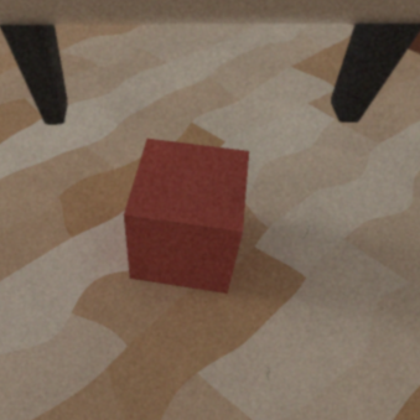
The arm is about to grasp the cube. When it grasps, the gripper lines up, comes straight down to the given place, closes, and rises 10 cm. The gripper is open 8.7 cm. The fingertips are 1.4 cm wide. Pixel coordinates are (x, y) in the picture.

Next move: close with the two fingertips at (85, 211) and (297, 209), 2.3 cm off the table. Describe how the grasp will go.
It's held firmly, and lifts cleanly.
